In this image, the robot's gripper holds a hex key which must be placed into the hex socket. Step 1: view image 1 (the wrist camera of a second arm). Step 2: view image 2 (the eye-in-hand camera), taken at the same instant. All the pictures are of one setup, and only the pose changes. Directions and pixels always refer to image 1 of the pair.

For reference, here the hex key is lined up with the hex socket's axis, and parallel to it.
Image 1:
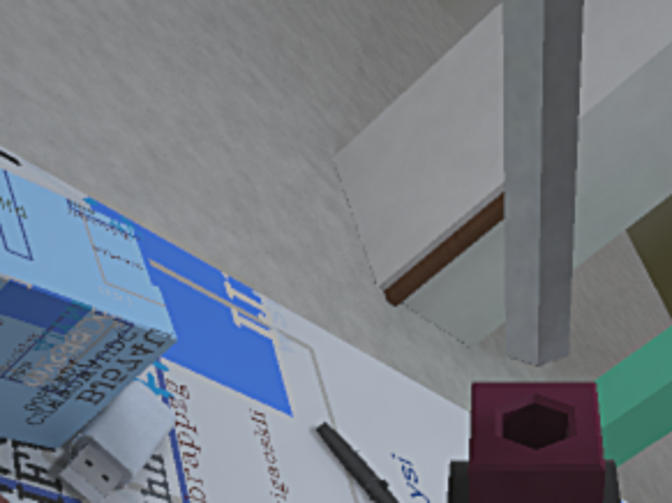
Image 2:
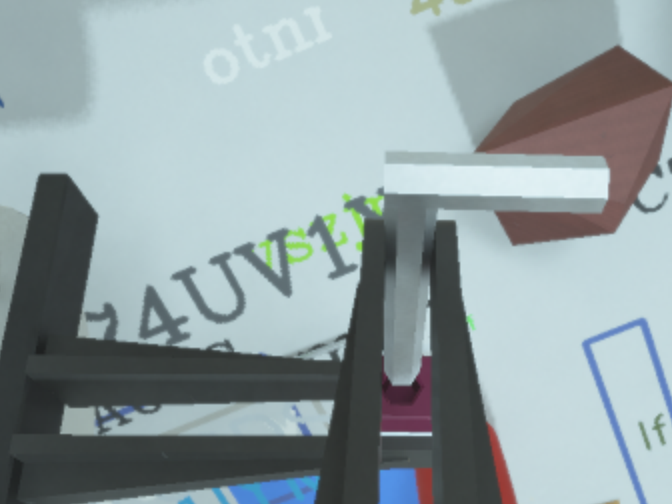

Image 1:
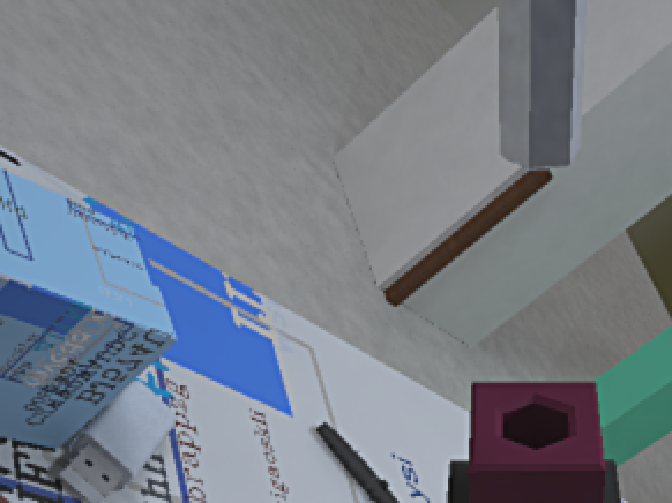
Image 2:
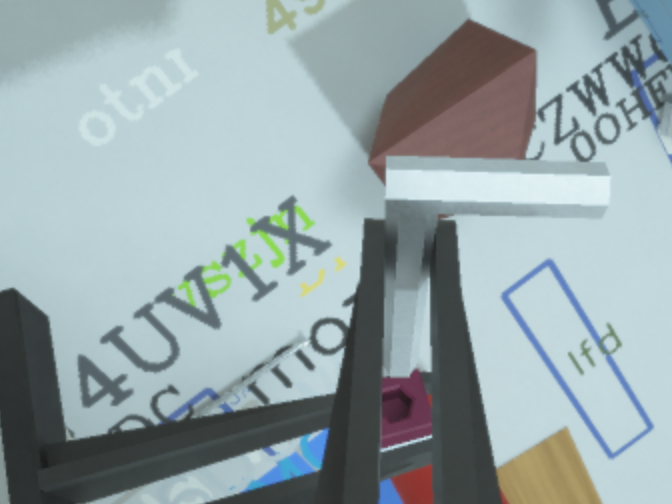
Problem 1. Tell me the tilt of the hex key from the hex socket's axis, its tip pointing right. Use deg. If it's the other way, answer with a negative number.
0.0
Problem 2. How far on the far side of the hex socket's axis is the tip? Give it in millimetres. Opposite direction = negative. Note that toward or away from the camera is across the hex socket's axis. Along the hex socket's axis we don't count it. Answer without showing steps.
0
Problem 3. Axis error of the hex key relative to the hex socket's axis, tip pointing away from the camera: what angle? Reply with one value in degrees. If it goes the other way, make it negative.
0.0
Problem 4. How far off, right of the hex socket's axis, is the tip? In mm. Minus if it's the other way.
0
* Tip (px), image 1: [540, 155]

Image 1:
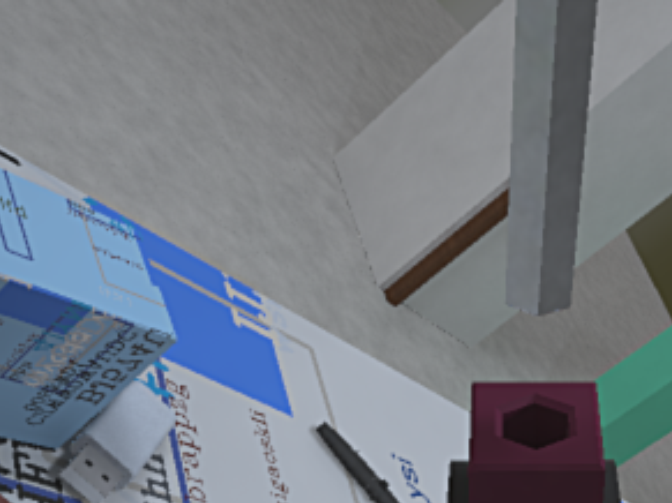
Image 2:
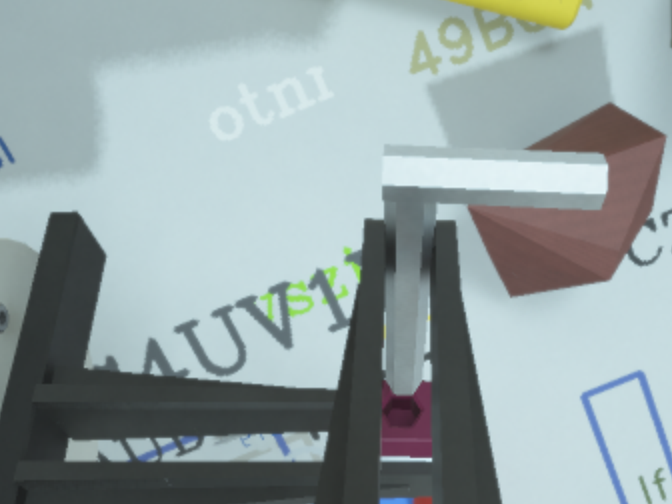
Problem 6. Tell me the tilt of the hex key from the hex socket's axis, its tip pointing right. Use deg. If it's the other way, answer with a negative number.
-2.3
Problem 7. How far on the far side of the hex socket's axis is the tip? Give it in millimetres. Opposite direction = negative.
0
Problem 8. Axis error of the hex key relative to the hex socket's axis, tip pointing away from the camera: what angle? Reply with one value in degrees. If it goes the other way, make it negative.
0.4
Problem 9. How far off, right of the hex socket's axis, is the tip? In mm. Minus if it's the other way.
0
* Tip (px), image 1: [537, 298]

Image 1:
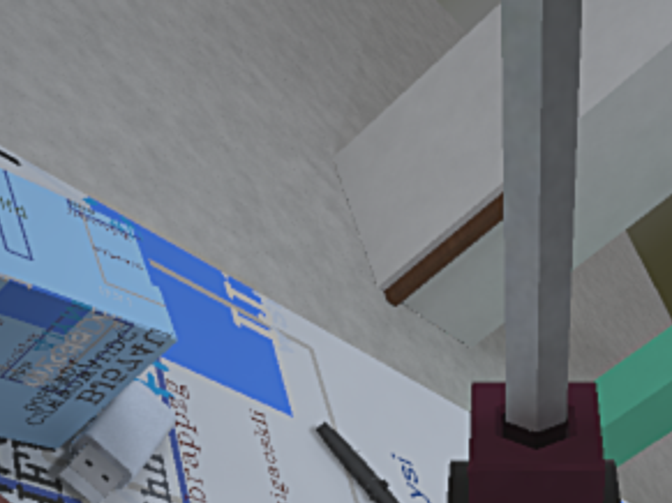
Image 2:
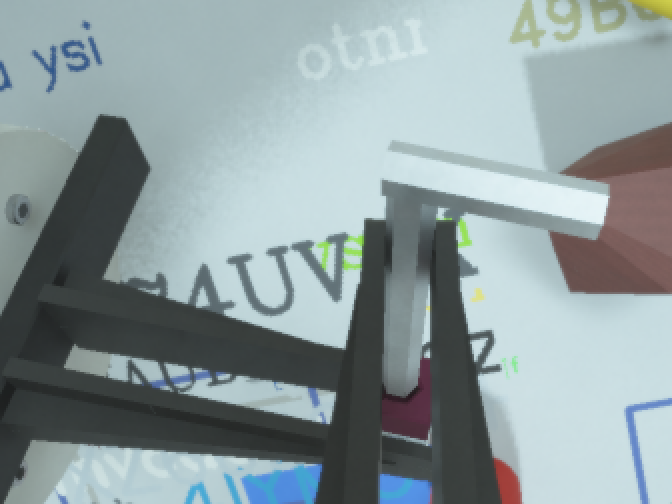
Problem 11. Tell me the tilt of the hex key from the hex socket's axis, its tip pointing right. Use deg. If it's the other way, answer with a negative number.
0.2
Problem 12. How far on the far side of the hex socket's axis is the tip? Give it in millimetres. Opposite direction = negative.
0
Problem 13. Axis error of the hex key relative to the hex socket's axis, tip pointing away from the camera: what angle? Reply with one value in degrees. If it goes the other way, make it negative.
0.1
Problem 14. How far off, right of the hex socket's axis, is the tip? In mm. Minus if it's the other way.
0
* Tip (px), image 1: [535, 414]
